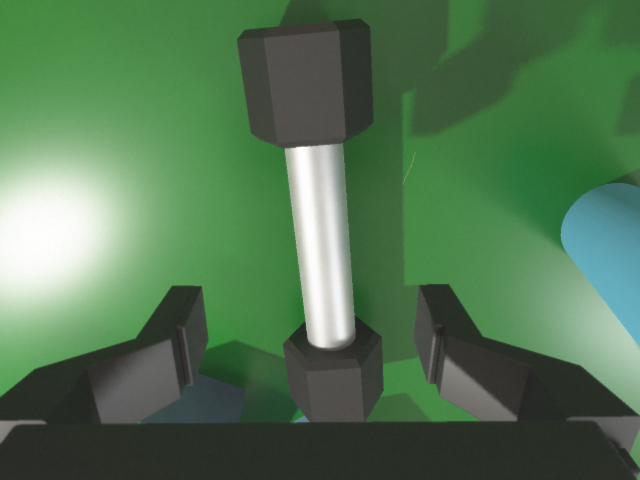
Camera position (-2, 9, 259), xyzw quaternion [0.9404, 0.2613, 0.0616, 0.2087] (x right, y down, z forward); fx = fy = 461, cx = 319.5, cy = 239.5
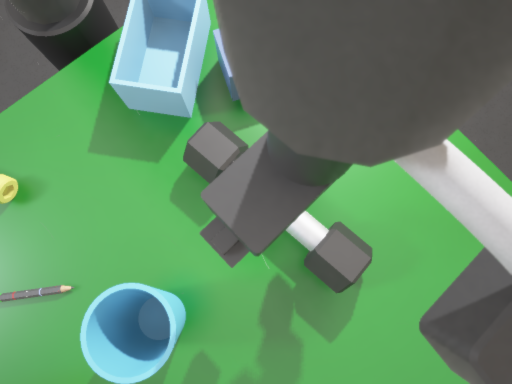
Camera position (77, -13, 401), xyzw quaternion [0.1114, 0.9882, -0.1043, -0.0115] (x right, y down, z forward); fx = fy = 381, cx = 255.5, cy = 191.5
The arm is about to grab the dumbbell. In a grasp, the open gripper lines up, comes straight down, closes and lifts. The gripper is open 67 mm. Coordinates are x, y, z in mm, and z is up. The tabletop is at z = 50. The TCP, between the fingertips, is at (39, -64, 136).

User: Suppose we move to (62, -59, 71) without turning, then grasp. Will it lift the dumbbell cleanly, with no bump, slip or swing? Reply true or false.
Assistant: true

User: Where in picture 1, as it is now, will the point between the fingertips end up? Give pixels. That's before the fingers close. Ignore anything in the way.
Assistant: (361, 245)

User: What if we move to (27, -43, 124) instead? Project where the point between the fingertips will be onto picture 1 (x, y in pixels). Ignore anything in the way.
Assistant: (312, 230)

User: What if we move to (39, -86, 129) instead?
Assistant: (277, 349)

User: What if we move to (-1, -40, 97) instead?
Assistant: (250, 154)

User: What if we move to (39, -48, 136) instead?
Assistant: (337, 275)
